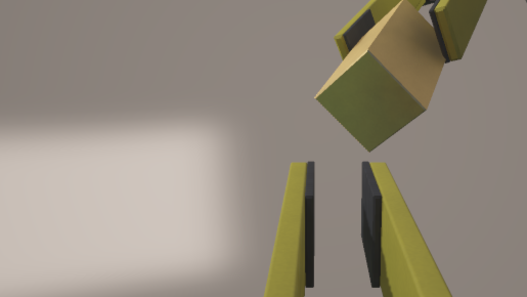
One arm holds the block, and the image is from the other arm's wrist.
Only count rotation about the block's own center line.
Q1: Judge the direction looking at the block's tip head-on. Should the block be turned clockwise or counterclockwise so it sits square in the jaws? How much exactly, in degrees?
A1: 26 degrees clockwise
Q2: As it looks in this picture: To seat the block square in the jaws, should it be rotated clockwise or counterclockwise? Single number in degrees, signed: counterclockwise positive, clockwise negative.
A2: -26
